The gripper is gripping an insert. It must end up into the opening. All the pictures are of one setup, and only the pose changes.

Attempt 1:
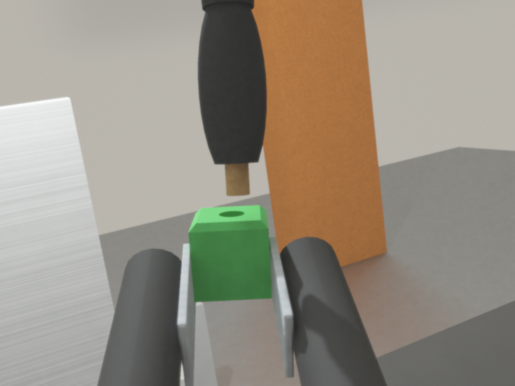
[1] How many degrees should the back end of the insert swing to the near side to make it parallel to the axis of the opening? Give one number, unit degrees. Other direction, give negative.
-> 7.6
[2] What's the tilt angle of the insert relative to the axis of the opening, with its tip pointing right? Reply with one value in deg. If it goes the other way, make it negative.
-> -0.1
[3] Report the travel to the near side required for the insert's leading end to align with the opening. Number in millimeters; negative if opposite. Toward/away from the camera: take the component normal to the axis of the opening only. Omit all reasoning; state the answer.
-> -3.8
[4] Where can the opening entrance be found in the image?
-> (231, 213)

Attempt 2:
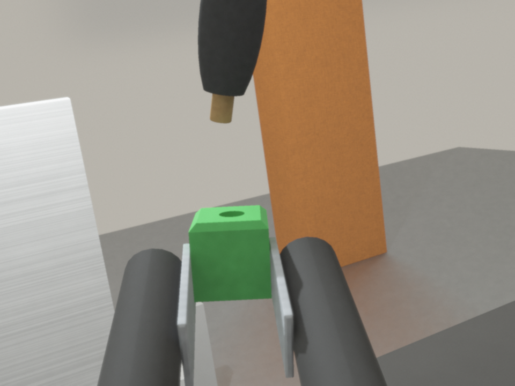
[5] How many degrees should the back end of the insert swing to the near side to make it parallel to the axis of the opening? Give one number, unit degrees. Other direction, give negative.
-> -9.1
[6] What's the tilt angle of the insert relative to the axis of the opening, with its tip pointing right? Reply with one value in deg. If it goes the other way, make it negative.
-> -9.6
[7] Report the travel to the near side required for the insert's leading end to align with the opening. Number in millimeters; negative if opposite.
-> 8.6
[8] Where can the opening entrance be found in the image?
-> (231, 213)

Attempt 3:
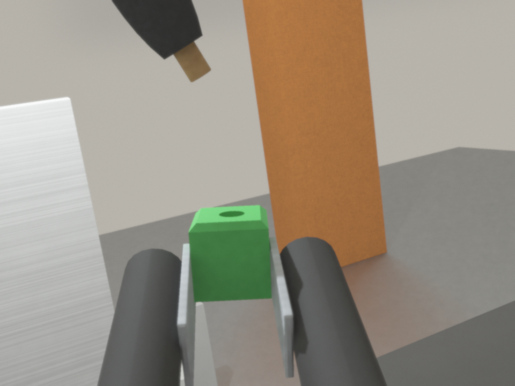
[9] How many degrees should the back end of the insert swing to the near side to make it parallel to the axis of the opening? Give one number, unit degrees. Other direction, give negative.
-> -5.2
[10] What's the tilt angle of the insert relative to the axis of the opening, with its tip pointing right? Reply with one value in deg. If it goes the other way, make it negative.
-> 28.6
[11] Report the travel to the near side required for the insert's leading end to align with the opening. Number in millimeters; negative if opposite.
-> -1.1
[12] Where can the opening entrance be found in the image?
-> (231, 213)

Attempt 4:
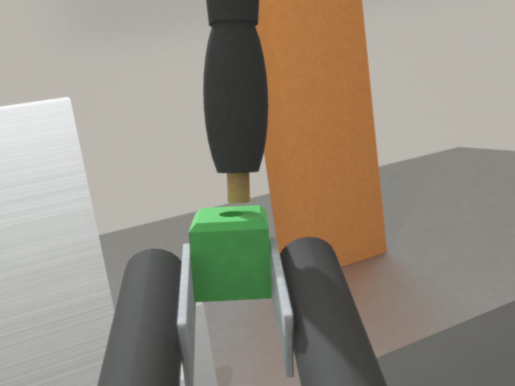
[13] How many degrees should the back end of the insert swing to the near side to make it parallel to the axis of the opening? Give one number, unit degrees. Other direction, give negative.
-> 6.4
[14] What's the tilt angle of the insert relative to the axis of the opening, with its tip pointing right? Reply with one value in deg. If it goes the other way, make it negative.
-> -1.4
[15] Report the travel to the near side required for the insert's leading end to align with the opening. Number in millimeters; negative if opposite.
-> 2.1
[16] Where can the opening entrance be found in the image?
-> (231, 213)

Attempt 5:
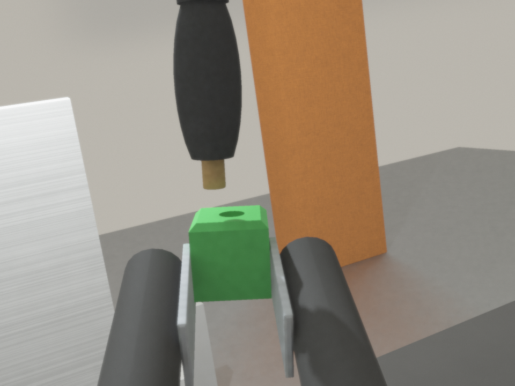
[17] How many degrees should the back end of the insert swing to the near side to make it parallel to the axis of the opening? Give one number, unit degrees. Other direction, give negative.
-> 0.0
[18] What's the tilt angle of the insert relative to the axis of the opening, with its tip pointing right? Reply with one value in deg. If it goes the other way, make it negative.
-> 0.0
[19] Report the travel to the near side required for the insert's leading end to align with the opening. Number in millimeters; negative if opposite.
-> 1.1
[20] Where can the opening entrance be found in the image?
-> (231, 213)

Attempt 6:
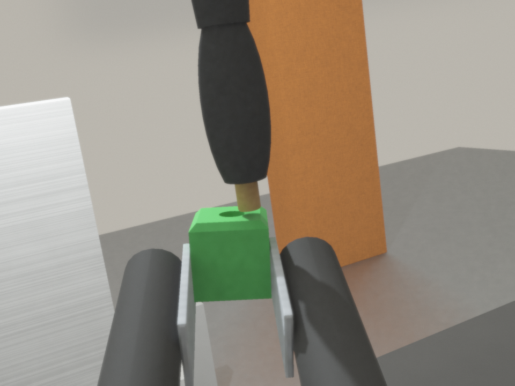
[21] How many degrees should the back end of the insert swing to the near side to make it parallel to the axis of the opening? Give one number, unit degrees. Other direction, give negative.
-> -1.8
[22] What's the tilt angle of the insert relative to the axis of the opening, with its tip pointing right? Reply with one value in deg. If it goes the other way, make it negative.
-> 5.0
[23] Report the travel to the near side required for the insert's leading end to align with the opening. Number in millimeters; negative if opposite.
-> -0.9
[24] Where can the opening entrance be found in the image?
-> (231, 213)

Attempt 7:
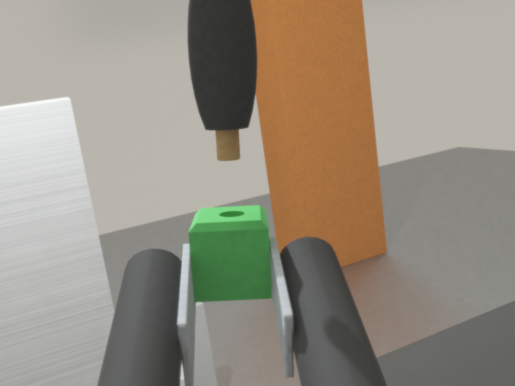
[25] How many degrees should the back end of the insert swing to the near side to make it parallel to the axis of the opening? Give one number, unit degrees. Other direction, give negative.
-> 0.0
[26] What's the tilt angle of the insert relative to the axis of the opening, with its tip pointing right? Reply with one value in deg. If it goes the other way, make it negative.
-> 0.0
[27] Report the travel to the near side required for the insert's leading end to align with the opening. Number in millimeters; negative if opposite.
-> 0.0
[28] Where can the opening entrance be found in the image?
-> (231, 213)

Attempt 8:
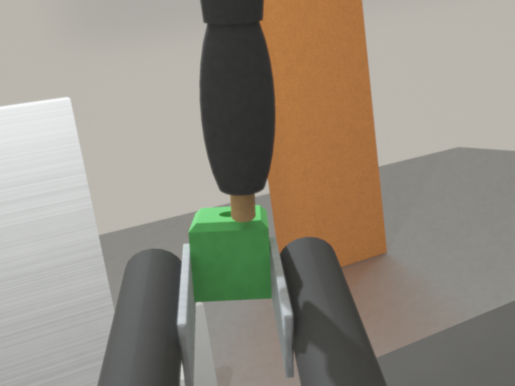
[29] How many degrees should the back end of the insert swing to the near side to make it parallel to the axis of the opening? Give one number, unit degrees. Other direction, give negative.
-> -10.8
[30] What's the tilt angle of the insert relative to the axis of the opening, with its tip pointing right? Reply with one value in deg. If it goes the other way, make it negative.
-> 0.1
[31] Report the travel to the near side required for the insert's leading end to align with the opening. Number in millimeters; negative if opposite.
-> -8.2
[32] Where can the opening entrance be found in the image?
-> (231, 213)
